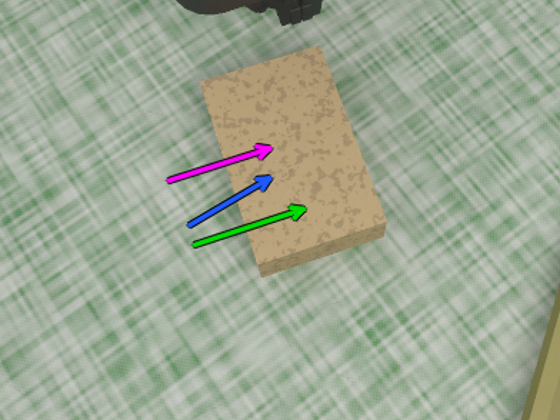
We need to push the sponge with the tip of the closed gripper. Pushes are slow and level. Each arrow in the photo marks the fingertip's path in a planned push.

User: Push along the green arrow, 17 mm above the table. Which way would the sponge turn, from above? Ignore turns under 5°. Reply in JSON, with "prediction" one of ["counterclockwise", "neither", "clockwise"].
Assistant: {"prediction": "counterclockwise"}
